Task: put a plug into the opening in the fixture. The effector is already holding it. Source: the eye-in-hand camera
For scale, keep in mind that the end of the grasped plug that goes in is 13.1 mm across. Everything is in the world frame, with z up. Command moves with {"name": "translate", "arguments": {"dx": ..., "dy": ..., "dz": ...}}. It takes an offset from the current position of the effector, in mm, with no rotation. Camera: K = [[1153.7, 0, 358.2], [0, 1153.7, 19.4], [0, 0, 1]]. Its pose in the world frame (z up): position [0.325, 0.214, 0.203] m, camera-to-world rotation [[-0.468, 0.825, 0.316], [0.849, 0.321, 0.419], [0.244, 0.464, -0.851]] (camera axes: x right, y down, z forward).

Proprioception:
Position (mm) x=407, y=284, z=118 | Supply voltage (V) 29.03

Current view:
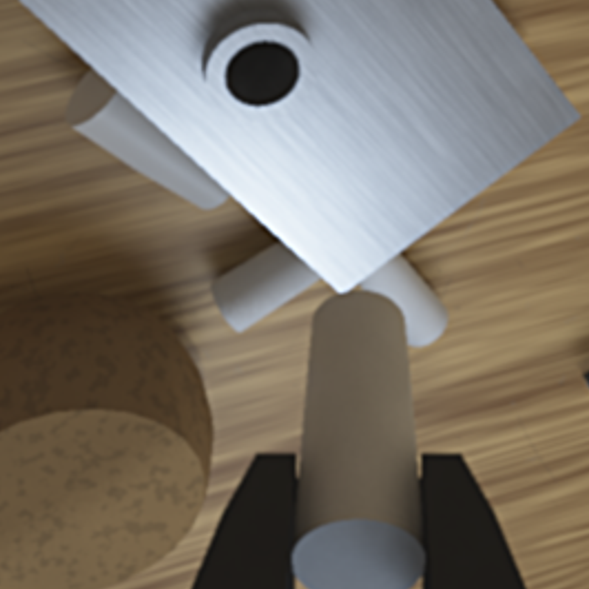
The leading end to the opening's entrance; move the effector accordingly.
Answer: {"name": "translate", "arguments": {"dx": 1, "dy": -1, "dz": -65}}

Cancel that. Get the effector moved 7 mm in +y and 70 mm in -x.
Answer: {"name": "translate", "arguments": {"dx": -70, "dy": 7, "dz": 0}}
